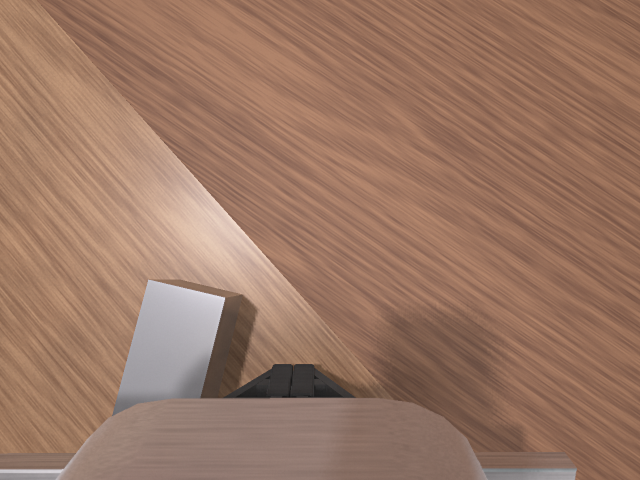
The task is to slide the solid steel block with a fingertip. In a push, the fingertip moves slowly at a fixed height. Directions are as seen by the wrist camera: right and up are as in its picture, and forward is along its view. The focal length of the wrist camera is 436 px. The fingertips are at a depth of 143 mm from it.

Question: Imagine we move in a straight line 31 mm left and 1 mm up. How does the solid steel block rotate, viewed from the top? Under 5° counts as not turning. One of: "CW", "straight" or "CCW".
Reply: CW
